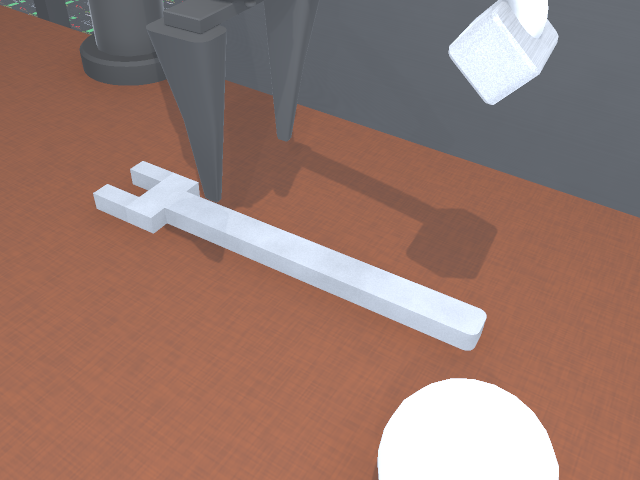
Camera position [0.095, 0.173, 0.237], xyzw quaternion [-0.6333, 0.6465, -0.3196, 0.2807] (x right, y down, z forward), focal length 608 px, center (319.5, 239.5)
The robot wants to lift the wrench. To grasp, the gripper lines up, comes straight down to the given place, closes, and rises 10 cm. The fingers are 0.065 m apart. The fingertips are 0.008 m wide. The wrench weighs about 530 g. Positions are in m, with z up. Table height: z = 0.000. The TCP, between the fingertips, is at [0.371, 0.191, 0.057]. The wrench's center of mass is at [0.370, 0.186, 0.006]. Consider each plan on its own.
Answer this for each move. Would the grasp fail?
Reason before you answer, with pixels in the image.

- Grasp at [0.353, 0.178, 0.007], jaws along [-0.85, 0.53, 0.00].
Open fingertips: [241, 294] and [304, 230]
Their height above the table: 0.007 m
Way in: clear.
The fingers overlap it by 0.005 m from their tips.
Width at the pads: 0.020 m
Once gripped, the pads press on it head-on.
Weight: about 530 g
Center of mass: [262, 242], 0.015 m horizontally from the middle of where it's gripped
The pads can hold that.
Answer: No

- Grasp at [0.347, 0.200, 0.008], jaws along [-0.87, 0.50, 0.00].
Open fingertips: [200, 302] and [266, 234]
Their height above the table: 0.008 m
Way in: a finger hits the wrench at [269, 231].
Answer: Yes

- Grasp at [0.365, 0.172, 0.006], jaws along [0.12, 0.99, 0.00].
Open fingertips: [230, 243] and [341, 252]
Their height above the table: 0.006 m
Way in: a finger hits the wrench at [225, 232].
Answer: Yes
